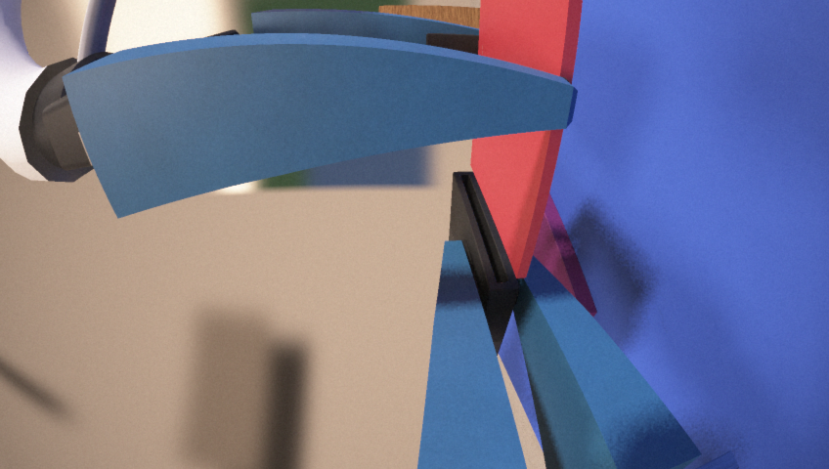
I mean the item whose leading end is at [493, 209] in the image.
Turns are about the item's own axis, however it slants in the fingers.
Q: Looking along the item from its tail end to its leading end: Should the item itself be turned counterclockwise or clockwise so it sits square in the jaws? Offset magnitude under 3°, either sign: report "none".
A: Clockwise
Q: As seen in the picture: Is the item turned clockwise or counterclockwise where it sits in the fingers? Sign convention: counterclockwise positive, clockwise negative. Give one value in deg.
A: 9
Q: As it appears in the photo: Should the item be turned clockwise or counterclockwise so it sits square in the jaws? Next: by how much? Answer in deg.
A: Clockwise, 9°
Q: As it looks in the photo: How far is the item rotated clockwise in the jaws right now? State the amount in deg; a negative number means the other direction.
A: -9
